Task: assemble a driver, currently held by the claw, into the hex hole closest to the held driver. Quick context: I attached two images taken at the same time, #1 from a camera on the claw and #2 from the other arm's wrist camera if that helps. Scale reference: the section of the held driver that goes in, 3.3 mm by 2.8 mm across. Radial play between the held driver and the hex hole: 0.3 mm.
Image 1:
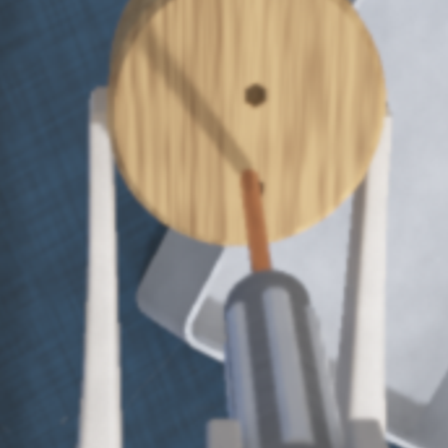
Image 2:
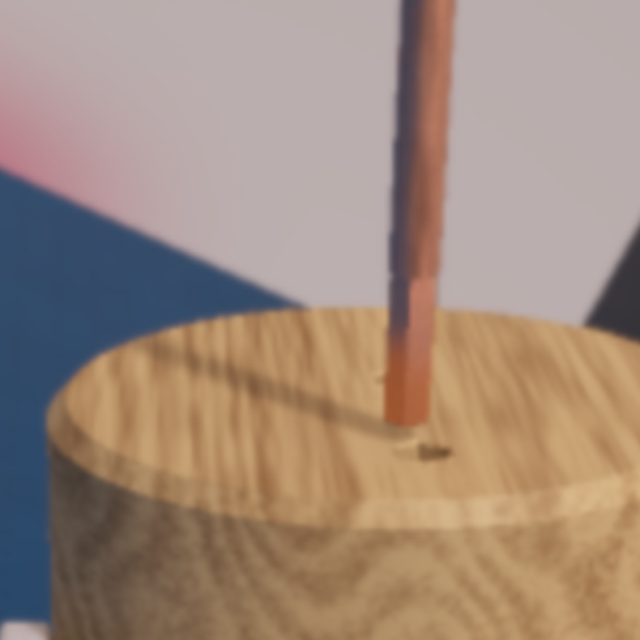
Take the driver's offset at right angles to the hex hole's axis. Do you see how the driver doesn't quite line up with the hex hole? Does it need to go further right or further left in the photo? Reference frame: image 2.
It needs to go further right.
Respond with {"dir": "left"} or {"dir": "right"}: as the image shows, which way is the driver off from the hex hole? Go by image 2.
{"dir": "left"}
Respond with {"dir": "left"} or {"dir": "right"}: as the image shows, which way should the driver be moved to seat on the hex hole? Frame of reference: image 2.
{"dir": "right"}
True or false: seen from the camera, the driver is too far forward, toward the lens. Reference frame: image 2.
False
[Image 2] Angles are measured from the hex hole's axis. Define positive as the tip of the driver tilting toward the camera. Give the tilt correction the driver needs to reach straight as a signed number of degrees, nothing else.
5.5
